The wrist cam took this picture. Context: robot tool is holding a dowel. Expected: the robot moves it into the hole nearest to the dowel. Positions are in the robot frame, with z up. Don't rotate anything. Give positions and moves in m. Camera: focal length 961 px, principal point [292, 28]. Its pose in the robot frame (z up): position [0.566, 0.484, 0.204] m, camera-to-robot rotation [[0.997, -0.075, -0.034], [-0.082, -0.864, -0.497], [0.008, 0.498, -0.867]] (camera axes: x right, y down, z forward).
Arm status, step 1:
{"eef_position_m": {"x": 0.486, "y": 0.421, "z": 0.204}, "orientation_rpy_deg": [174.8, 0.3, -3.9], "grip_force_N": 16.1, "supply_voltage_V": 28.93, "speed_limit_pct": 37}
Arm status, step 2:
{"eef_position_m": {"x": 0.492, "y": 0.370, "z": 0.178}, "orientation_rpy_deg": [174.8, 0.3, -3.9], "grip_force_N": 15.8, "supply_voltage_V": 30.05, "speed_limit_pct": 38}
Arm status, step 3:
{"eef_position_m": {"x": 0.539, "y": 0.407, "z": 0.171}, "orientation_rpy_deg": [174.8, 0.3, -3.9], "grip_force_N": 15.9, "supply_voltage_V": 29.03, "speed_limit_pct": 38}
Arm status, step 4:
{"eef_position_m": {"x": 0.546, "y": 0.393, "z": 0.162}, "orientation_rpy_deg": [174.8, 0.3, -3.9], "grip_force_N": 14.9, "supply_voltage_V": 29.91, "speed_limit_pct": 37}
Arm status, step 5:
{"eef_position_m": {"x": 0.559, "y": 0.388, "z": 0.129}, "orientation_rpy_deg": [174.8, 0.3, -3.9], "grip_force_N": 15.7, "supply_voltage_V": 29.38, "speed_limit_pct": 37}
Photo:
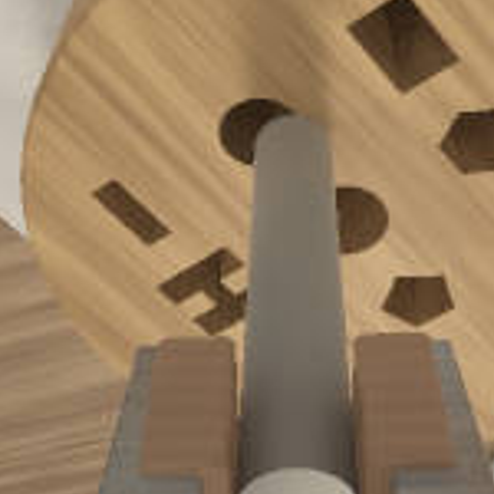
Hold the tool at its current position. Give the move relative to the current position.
{"x": 0.000, "y": 0.000, "z": 0.000}
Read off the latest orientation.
[174.8, 0.3, -3.9]
